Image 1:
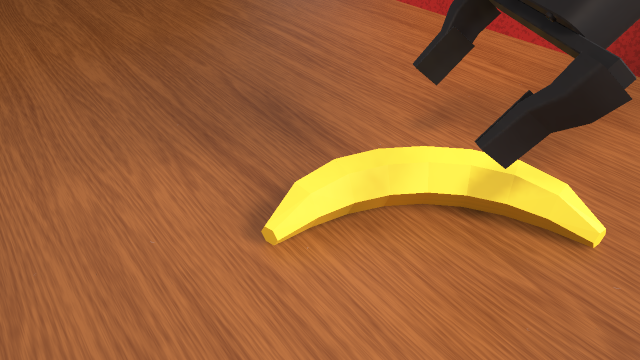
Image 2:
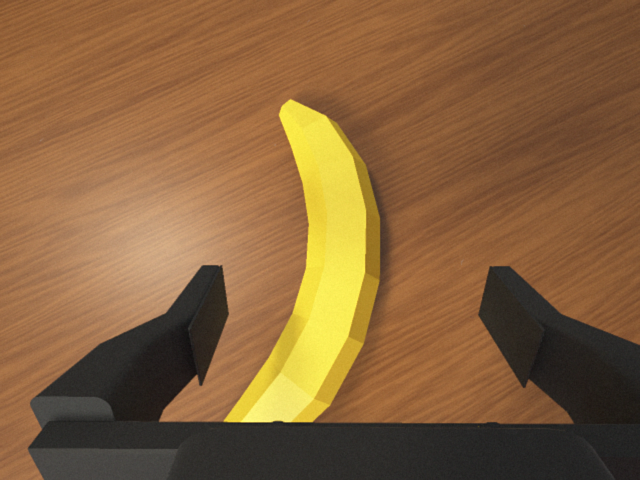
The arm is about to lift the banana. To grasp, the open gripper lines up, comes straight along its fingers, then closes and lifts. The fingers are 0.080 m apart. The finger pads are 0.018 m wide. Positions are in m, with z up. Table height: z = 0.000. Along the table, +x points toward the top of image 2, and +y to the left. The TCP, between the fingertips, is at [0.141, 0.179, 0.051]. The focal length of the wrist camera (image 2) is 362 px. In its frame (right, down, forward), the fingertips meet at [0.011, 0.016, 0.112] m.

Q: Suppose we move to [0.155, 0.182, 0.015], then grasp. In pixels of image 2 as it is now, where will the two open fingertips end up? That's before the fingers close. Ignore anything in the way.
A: [243, 266] and [435, 266]

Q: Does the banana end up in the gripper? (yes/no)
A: yes

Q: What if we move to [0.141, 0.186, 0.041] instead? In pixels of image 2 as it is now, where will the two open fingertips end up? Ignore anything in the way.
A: [214, 293] and [450, 294]

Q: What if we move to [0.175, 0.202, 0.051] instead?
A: [164, 188] and [403, 188]
